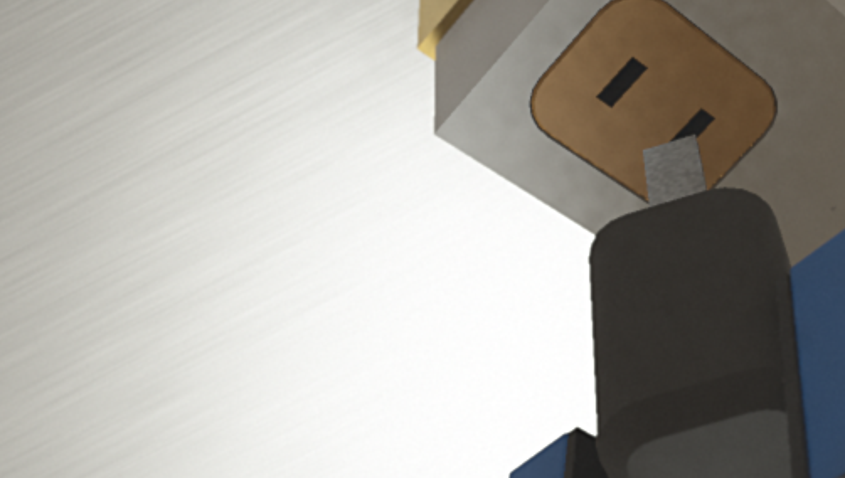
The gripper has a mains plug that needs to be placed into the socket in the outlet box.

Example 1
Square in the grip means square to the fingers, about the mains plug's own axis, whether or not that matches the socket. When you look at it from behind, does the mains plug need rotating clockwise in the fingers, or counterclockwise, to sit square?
counterclockwise
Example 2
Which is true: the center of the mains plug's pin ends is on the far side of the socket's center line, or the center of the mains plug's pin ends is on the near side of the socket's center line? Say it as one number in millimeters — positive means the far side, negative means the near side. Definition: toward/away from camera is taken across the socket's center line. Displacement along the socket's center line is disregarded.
-1.7
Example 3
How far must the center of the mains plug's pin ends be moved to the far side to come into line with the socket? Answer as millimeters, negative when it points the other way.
+1.7
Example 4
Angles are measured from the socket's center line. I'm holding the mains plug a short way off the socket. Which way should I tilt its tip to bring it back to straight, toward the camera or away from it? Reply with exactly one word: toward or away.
away
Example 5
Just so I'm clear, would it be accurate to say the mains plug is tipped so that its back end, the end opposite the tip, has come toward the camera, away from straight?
No
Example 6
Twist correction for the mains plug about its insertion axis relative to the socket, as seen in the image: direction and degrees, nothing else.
counterclockwise 31°
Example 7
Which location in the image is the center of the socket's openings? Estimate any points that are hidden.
(656, 107)
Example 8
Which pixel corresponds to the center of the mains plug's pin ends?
(685, 187)
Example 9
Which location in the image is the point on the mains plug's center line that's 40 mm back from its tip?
(729, 447)
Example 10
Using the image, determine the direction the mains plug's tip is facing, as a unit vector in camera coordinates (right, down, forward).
[-0.12, -0.59, 0.80]
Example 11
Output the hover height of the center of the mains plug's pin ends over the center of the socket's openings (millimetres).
23.8 mm
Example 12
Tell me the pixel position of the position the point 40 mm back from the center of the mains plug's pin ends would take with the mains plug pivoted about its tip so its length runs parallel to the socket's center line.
(766, 420)
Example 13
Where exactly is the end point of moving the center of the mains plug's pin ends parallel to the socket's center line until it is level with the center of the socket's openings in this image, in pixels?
(654, 96)
